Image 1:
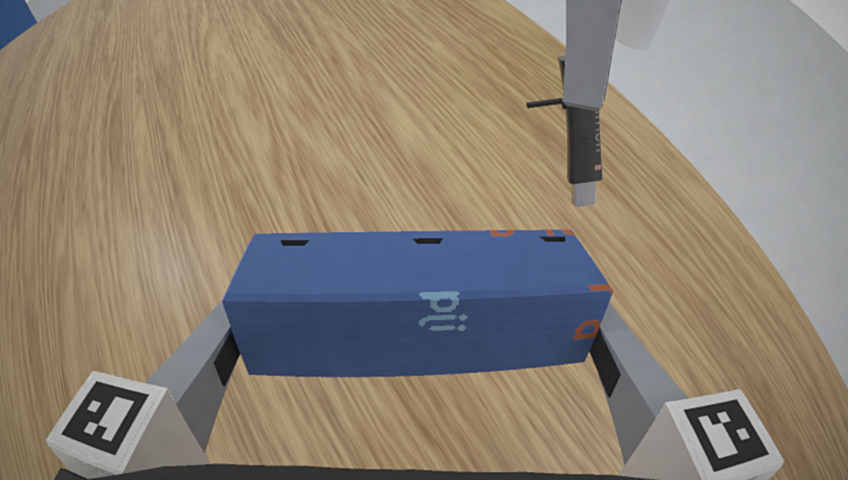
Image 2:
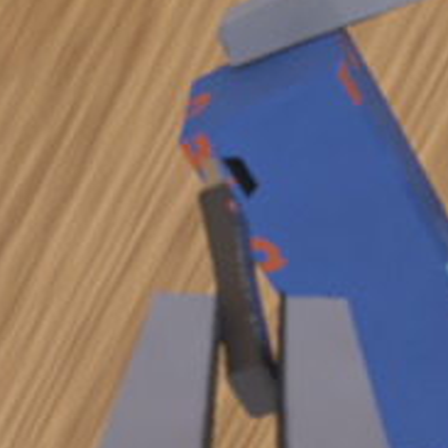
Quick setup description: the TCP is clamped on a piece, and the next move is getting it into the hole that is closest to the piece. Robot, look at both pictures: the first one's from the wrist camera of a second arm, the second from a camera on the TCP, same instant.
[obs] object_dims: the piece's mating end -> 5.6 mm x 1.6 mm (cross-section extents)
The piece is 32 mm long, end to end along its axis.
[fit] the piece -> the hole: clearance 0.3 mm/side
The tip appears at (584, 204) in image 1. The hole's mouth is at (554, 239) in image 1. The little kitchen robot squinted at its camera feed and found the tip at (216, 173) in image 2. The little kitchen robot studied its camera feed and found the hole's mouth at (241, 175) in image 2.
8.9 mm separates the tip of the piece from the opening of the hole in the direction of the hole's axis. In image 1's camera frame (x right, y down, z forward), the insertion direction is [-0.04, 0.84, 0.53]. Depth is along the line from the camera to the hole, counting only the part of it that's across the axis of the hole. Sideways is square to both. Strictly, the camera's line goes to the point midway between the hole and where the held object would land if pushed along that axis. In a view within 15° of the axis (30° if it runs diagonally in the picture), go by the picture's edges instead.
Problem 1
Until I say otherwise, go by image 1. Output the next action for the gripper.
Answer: Tilt the piece's back end 12° to the right and 10° away from the viewer, pivoting on its tip. Roll it 8° anticlockwise, as seen from its back end. Shift the piece 5 mm to the left and 2 mm toward the viewer. Then guide it straight in.

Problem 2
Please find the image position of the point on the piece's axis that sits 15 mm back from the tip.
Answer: (583, 140)

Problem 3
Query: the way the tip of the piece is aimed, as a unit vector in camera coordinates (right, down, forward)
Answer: [0.22, 0.78, 0.58]

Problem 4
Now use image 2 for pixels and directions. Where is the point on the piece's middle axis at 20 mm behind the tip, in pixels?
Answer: (240, 300)

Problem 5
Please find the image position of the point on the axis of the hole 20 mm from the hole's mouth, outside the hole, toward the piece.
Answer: (233, 262)

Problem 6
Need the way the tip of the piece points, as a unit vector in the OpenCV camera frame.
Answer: [-0.12, -0.62, 0.77]

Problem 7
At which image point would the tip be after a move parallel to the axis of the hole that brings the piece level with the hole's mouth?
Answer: (221, 139)

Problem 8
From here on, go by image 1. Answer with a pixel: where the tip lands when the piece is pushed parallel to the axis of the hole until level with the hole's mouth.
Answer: (575, 239)

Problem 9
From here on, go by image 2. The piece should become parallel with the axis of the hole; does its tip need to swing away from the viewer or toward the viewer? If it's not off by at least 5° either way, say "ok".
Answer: Away

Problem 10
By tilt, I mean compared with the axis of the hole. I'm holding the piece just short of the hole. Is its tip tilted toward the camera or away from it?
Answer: Toward the camera.
